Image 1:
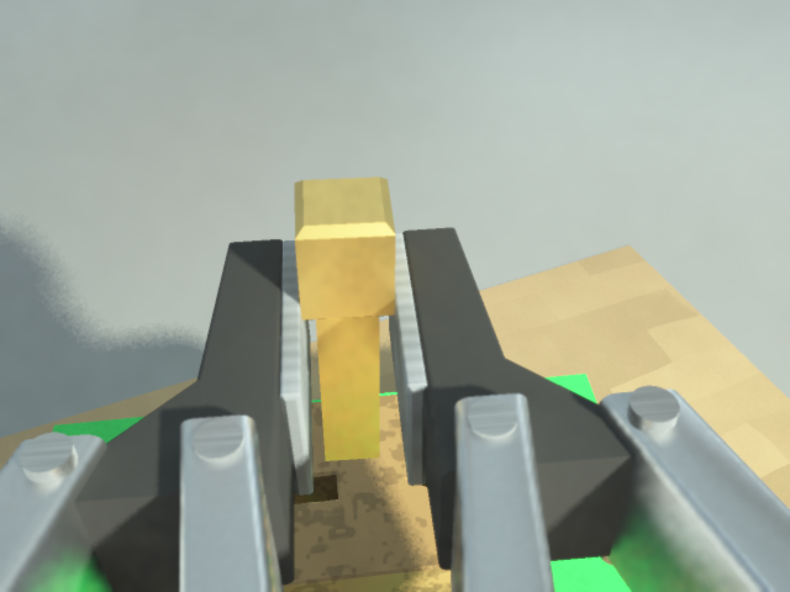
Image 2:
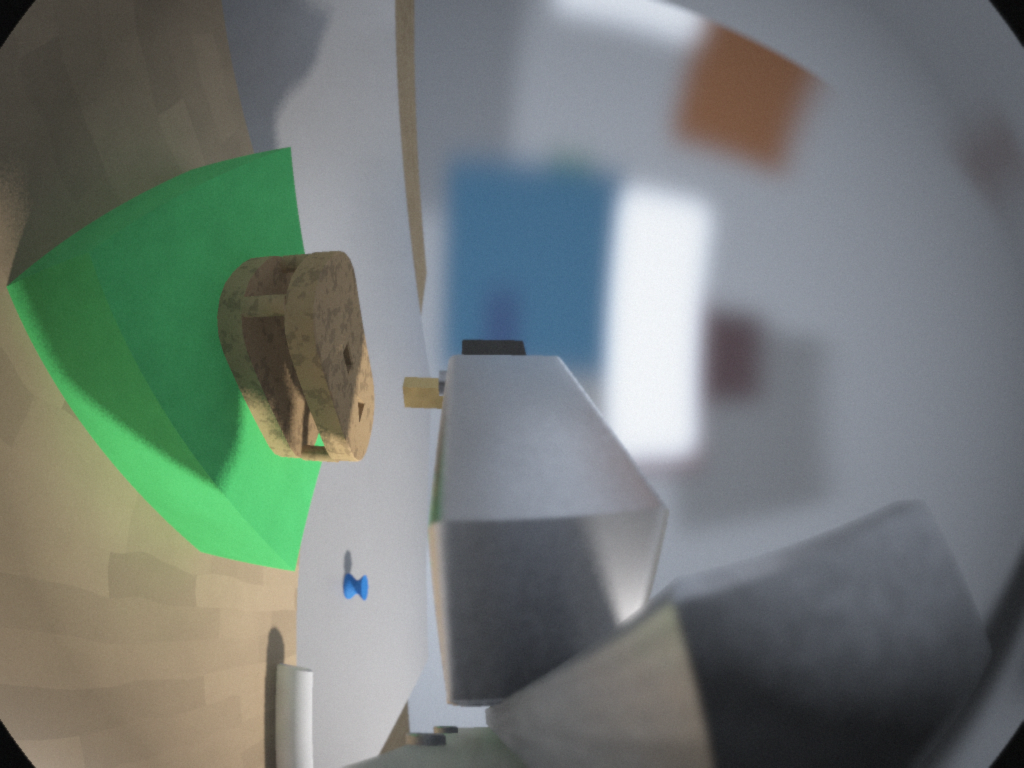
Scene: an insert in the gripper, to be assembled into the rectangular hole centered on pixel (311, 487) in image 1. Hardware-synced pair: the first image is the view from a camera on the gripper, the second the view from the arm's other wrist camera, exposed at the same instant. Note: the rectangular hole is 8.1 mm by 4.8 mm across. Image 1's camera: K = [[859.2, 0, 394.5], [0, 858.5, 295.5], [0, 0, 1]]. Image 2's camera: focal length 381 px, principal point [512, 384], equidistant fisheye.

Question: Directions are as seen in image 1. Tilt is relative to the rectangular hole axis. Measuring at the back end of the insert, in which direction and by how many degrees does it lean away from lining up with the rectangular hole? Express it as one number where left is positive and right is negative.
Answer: -2°
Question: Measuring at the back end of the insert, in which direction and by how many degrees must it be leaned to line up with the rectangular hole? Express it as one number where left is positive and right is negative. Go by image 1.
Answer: +2°
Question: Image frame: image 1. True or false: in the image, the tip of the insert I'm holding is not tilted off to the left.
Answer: False
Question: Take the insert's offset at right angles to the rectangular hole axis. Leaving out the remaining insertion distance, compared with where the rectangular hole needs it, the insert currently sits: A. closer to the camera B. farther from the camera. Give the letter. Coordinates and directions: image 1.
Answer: A
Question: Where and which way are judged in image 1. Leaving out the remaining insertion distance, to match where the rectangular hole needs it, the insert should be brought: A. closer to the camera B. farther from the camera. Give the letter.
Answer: B
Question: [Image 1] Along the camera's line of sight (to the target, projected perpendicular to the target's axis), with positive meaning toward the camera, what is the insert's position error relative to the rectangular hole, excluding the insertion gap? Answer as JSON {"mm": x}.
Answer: {"mm": 6}
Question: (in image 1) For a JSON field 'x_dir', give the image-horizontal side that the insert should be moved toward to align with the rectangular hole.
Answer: left
